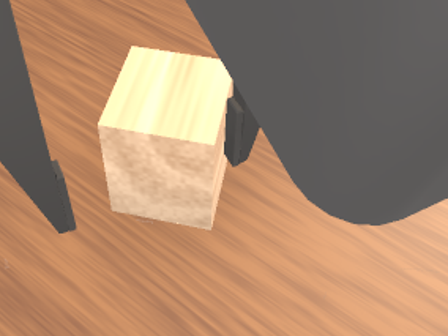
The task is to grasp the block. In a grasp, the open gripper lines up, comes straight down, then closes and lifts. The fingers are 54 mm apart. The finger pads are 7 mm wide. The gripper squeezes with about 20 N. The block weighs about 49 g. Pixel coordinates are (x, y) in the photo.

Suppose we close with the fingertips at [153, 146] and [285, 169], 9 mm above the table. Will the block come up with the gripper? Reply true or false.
false
